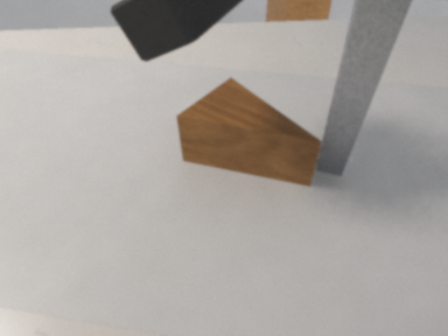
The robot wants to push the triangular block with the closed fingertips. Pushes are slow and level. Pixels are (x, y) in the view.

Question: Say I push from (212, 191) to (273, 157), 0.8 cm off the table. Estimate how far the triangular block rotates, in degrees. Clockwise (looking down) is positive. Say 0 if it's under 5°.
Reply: -30
